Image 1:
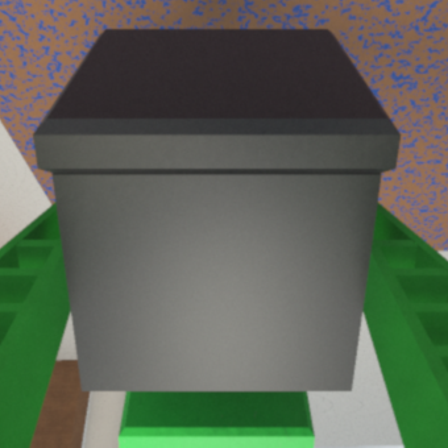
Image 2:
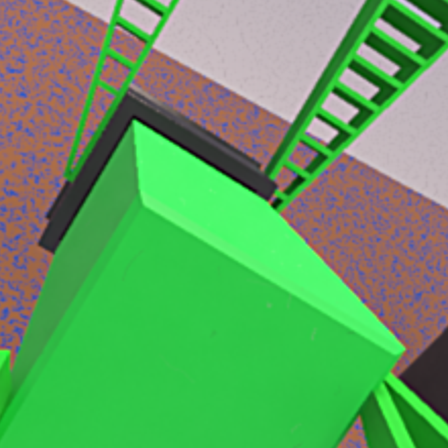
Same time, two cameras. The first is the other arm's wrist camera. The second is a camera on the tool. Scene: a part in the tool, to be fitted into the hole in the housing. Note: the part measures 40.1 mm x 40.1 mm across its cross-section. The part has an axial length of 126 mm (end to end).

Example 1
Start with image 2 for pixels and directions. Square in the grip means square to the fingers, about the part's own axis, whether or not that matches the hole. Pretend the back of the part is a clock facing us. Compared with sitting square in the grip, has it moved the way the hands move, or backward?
It has moved the way the hands move, 29.0°.
